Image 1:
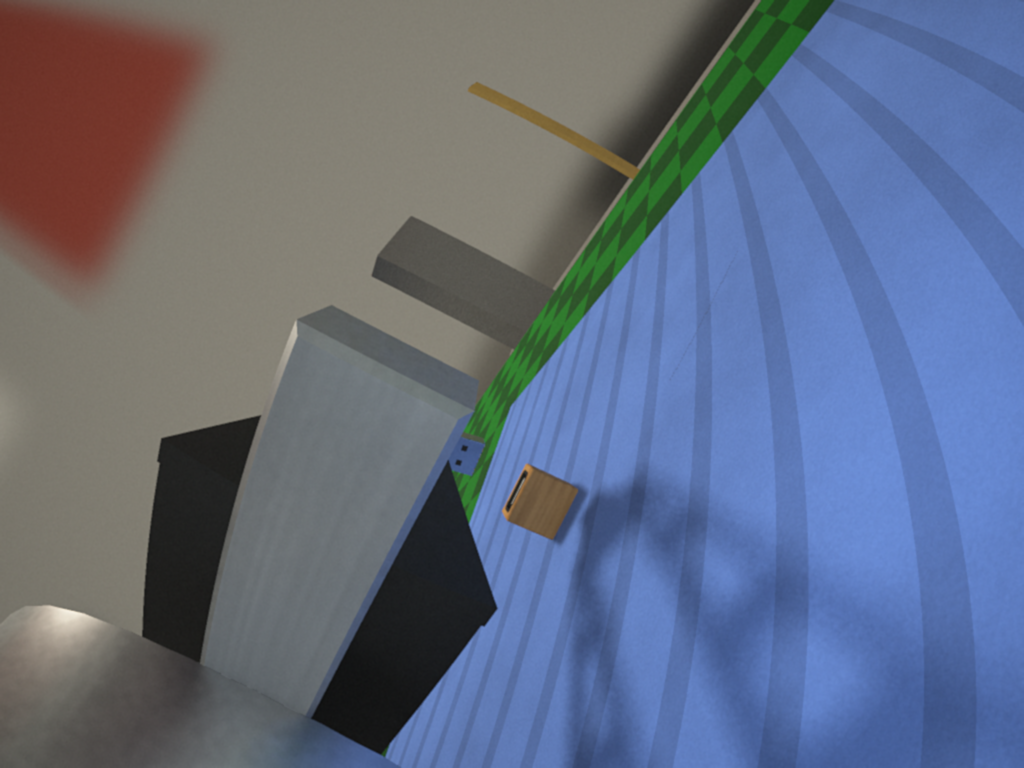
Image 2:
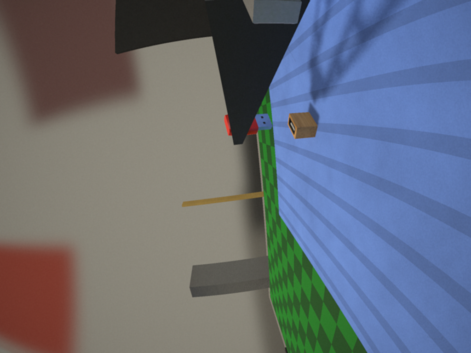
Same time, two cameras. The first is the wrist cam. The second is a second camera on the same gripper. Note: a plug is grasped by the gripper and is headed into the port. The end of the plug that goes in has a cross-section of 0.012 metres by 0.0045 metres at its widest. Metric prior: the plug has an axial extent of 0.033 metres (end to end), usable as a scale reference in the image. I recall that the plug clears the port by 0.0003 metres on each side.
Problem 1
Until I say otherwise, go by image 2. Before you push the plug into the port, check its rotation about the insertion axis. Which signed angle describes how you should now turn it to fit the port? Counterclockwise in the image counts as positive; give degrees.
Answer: +17°
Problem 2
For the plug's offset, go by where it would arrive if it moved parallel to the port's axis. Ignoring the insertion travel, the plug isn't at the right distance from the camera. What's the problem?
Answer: It's too far from the camera.
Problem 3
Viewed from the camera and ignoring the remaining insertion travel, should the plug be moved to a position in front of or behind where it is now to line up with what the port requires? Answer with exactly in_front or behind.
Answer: in_front
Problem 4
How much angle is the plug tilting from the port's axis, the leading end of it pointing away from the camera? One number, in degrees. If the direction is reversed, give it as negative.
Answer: +11
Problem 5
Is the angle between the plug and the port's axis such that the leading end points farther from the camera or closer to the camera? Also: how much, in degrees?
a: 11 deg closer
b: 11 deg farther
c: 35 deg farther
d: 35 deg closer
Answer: b
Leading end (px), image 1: (477, 457)
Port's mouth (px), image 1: (516, 491)
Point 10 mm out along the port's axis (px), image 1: (489, 478)
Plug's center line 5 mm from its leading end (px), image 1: (463, 452)
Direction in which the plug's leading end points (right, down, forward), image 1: [0.91, 0.31, 0.27]
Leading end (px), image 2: (269, 121)
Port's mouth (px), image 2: (291, 125)
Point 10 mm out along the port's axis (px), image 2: (279, 127)
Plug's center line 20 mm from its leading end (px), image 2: (244, 123)
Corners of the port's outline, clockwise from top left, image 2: (289, 118), (294, 128), (293, 133), (289, 123)
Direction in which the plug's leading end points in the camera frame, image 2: [0.96, -0.15, 0.24]
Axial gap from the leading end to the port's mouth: 16.8 mm
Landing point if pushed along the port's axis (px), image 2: (290, 119)
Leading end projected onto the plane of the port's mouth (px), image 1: (524, 479)
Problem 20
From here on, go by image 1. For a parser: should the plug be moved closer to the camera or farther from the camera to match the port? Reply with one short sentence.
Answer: It should be moved farther from the camera.
